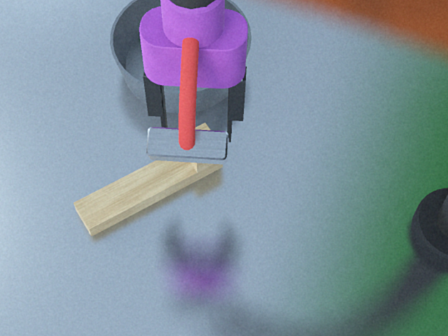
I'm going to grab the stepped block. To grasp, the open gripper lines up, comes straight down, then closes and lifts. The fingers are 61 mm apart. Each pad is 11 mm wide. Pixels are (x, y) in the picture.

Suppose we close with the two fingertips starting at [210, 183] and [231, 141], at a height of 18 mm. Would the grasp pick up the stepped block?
No
